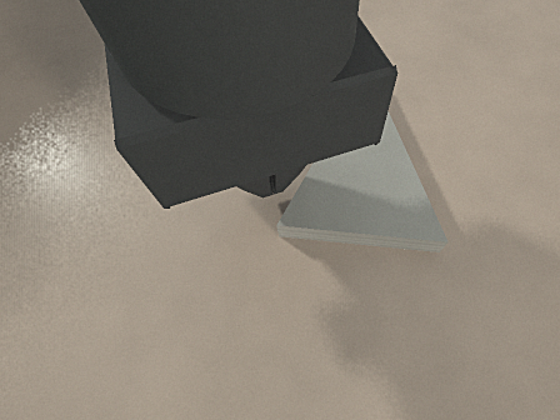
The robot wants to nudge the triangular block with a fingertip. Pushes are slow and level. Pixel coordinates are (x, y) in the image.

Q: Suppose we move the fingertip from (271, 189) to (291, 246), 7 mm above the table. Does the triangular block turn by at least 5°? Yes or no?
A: Yes
